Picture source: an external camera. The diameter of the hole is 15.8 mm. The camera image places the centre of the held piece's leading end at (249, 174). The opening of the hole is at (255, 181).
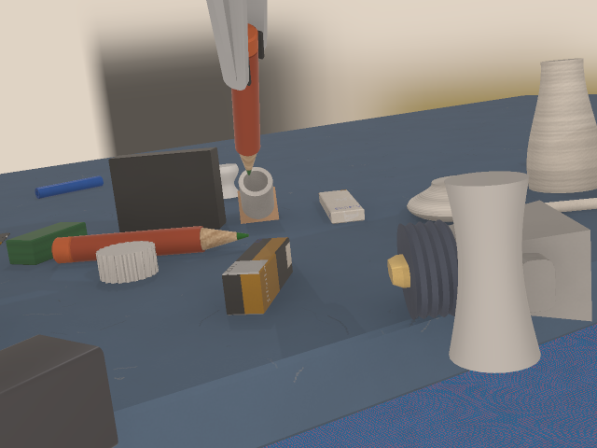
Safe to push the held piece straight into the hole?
Not yet. Tilt the held piece's tail end 3 deg left and 6 deg towards the camera, pivoting on its leading end. Move the held piece 0.36 cm right and 0.08 cm away from the camera. Then guide it straight in.
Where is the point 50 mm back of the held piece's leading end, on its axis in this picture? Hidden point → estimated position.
(246, 119)
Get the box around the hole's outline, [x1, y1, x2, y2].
[243, 170, 267, 191]
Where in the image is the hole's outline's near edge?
(256, 191)
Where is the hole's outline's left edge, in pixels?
(243, 182)
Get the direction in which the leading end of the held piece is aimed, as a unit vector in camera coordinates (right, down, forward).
[-0.03, 0.57, 0.82]
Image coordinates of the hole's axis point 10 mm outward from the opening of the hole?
(254, 172)
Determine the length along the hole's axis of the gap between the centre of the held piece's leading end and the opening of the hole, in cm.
1.02 cm
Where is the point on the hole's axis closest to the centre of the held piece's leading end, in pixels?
(254, 172)
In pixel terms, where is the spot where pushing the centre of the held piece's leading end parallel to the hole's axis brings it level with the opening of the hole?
(250, 182)
